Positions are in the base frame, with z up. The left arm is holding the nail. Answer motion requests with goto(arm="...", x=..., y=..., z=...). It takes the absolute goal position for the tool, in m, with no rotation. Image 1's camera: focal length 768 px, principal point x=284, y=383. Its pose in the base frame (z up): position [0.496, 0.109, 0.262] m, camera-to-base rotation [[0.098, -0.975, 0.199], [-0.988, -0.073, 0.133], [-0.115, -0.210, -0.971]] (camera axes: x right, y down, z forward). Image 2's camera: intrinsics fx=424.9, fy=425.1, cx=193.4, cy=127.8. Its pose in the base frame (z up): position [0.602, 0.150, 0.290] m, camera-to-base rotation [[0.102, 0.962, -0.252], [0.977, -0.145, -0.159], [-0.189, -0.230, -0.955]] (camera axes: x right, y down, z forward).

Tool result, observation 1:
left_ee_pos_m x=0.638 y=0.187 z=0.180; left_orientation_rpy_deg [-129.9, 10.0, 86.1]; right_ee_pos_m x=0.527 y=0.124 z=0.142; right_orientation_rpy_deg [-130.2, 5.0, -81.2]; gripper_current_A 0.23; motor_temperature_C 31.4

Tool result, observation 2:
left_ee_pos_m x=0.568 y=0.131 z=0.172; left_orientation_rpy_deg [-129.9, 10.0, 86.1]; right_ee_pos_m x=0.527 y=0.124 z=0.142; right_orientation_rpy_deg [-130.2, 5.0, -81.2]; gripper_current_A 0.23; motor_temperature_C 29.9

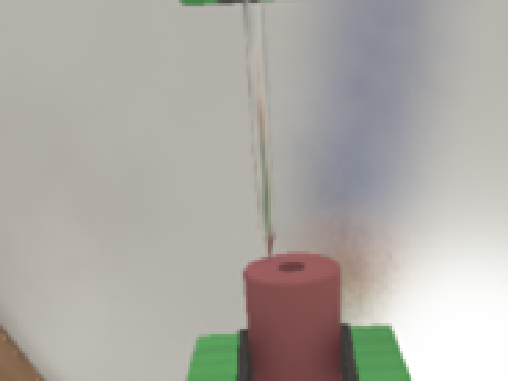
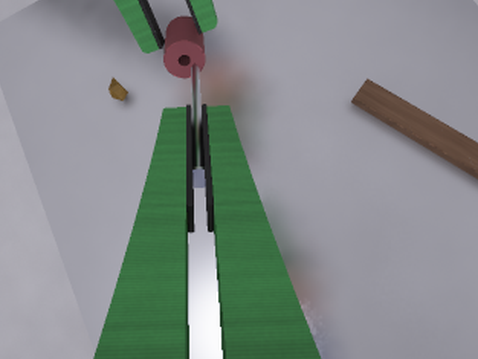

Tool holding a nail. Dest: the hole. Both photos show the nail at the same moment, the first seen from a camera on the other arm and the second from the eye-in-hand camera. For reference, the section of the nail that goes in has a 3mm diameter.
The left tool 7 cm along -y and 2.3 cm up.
goto(arm="left", x=0.568, y=0.061, z=0.195)

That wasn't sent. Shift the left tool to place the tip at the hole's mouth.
goto(arm="left", x=0.566, y=0.127, z=0.172)
